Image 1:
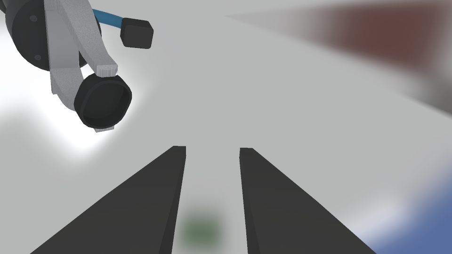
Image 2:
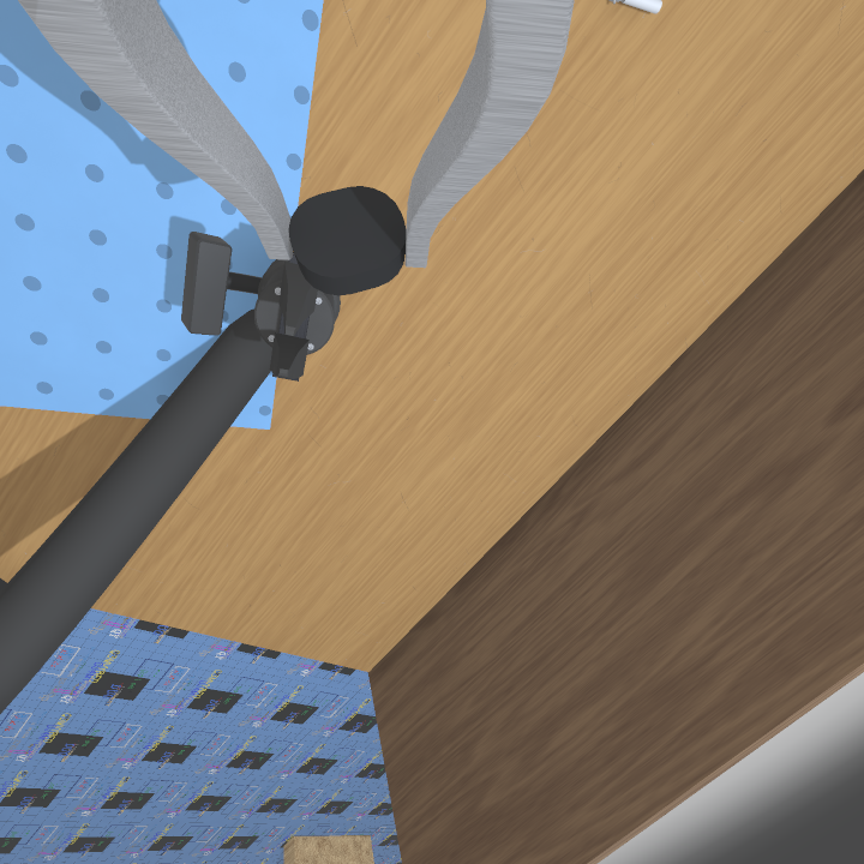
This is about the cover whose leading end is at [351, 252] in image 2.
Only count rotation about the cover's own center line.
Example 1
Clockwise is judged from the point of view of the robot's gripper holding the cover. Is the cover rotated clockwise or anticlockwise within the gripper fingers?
Anticlockwise
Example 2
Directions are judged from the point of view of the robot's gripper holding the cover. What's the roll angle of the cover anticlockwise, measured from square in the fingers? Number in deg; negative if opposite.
19.9
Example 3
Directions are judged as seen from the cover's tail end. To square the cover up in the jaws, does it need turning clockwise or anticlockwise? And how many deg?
Clockwise, 19.9 degrees
